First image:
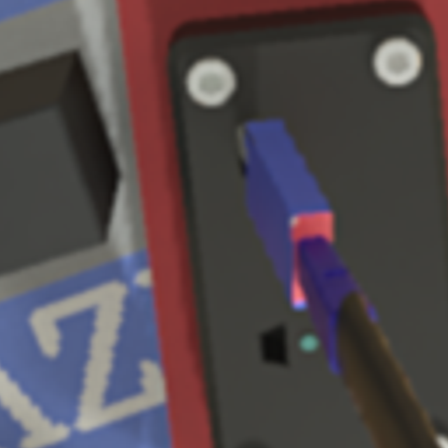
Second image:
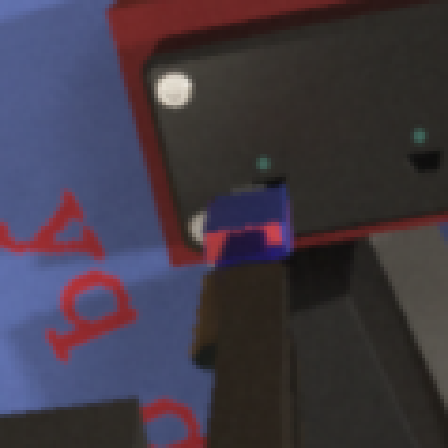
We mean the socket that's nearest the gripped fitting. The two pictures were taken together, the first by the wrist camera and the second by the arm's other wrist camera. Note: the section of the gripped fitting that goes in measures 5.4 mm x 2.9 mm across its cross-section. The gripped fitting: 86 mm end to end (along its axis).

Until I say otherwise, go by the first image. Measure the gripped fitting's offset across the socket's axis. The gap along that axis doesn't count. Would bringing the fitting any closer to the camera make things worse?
Yes
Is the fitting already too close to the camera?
Yes
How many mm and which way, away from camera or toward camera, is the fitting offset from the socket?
3 mm toward the camera.
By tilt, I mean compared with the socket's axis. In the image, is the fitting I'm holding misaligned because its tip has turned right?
No
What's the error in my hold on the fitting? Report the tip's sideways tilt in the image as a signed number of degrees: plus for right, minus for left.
-10°
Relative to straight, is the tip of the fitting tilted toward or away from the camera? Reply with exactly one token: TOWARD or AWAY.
TOWARD
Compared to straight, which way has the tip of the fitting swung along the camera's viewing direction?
Toward the camera
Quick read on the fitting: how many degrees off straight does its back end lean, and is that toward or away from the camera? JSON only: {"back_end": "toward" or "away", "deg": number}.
{"back_end": "away", "deg": 8}
